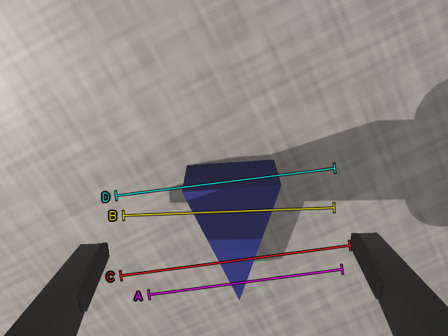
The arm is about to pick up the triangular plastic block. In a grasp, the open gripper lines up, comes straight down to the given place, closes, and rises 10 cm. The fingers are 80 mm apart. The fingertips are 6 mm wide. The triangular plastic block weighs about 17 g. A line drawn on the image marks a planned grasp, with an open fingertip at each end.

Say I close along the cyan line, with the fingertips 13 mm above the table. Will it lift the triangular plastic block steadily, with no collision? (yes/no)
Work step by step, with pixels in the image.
Open fingertips: (116, 195) and (334, 168)
Way in: clear.
The fingers overlap it by 12 mm from their tips.
Width at the pads: 33 mm
Once gripped, the pads press on it about 10° from head-on.
Weight: about 17 g
Center of mass: (233, 212), 14 mm horizontally from the middle of where it's gripped
The pads can hold that.
Answer: yes
